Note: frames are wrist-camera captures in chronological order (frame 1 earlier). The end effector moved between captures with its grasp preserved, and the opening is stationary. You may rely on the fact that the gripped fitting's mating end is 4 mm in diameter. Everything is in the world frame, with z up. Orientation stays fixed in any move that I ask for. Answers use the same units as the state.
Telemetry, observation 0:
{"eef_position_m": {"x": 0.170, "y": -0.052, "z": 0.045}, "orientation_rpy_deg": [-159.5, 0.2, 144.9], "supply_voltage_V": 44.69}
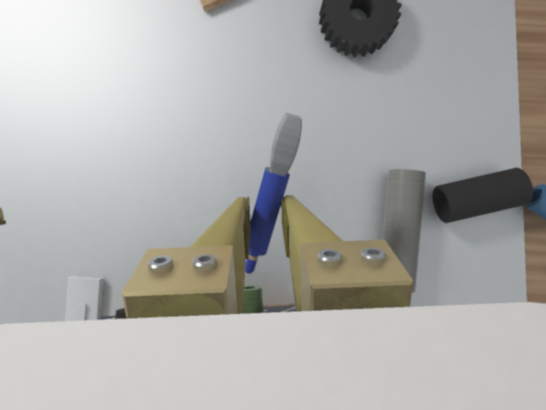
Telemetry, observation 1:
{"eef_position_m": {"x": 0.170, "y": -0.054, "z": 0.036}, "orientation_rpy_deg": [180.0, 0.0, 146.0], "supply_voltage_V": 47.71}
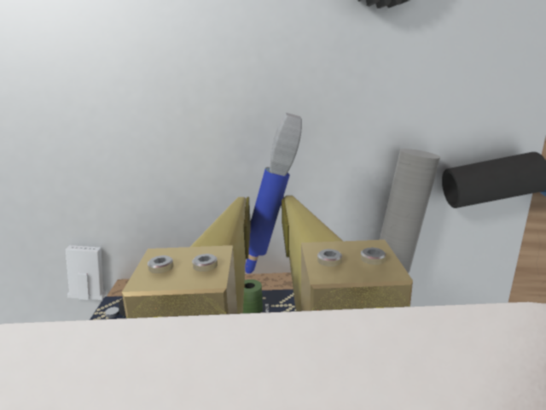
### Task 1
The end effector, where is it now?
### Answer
{"x": 0.170, "y": -0.054, "z": 0.036}
